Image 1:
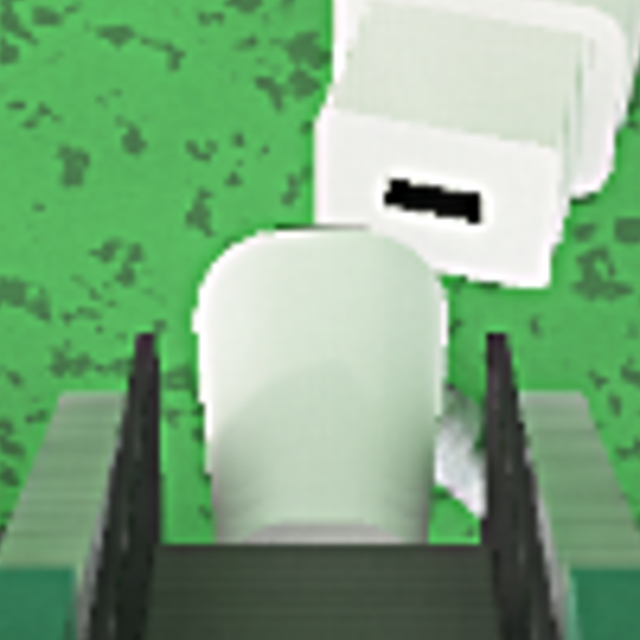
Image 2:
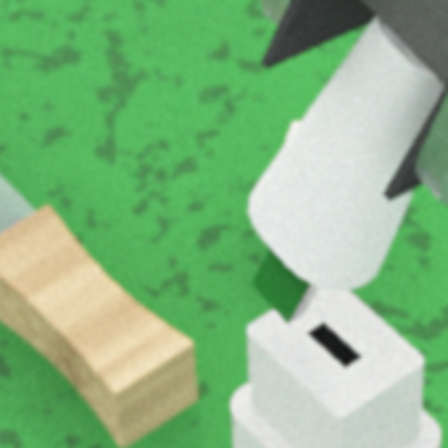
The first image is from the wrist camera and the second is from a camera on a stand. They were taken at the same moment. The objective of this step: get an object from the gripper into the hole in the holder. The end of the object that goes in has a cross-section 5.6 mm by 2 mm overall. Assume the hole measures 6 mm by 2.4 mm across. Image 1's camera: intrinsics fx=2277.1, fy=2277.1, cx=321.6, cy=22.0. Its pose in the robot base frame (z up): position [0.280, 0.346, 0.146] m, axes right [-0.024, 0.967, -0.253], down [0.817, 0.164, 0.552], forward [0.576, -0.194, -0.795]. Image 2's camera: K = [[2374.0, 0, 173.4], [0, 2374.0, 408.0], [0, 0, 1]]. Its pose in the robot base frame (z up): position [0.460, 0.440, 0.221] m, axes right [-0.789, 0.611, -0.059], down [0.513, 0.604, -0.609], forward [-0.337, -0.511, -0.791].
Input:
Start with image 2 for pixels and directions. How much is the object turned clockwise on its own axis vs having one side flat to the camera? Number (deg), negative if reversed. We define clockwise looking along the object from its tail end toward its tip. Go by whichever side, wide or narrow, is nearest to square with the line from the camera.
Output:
25.1

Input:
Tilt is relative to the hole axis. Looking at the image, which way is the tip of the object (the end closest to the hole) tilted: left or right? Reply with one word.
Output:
left
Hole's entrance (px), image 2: (334, 344)

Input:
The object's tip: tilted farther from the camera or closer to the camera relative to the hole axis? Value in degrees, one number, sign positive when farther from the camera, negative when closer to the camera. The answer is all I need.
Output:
0.9
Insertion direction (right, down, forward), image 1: [0.25, -0.55, 0.79]
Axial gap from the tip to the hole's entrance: 2.7 mm
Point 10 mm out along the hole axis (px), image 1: (396, 309)
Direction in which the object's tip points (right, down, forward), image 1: [0.00, -0.33, 0.94]
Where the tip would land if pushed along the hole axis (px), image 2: (276, 318)
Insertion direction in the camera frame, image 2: [0.06, 0.61, 0.79]
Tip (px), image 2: (276, 301)

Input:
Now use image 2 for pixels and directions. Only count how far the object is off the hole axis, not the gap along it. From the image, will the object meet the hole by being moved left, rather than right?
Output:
No

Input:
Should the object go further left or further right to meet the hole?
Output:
right
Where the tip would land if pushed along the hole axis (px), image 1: (333, 209)
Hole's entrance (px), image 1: (434, 200)
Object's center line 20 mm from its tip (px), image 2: (351, 168)
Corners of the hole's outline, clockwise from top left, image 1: (386, 176), (484, 194), (481, 224), (384, 206)

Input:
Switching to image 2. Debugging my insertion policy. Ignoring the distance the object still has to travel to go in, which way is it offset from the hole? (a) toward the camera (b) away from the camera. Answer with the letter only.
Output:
b

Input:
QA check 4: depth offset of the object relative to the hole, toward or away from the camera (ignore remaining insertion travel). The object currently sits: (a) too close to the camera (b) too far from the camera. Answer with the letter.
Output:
b
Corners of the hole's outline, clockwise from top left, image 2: (305, 332), (324, 320), (363, 357), (345, 369)
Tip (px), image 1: (322, 237)

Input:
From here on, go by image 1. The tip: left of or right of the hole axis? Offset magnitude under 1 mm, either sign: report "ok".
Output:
Left

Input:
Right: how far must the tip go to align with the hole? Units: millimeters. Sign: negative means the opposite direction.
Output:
5.5
